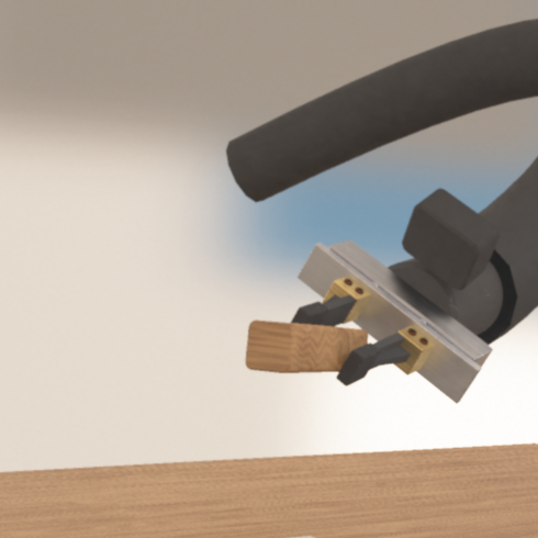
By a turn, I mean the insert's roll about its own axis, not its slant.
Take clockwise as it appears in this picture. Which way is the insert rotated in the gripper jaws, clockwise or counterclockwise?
Counterclockwise
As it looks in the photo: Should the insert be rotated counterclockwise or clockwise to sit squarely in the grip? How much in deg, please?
32 degrees clockwise
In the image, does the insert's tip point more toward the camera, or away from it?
Toward
